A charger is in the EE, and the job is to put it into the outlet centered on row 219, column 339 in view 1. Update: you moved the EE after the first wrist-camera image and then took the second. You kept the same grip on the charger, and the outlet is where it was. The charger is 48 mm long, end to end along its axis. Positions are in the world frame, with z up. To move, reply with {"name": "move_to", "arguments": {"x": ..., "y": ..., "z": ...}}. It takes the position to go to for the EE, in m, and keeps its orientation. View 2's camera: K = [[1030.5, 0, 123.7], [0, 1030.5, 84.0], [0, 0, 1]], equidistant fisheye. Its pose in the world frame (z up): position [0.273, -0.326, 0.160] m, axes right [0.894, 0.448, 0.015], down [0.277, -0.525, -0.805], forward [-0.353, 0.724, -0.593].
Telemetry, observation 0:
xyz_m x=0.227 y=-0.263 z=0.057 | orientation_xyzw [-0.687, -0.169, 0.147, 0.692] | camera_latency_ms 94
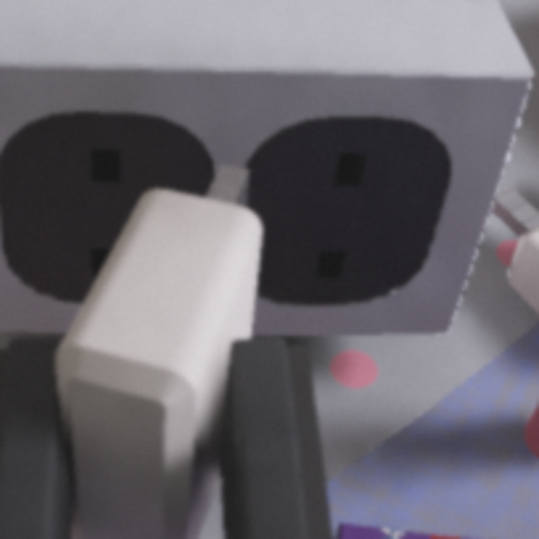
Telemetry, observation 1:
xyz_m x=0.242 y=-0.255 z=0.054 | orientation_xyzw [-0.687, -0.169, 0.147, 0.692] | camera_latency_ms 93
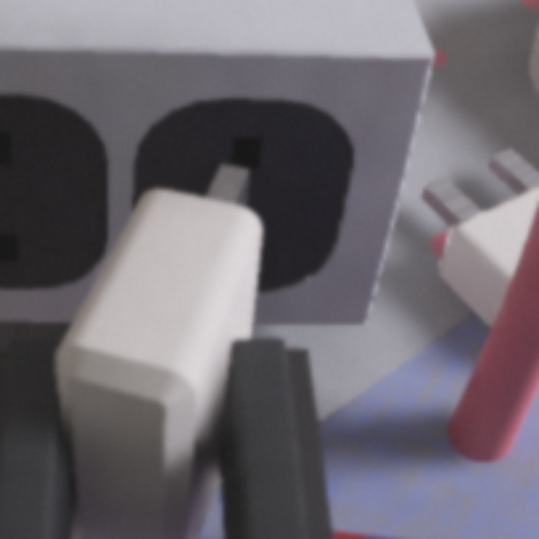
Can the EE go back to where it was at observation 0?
{"name": "move_to", "arguments": {"x": 0.227, "y": -0.263, "z": 0.057}}
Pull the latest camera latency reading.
93 ms
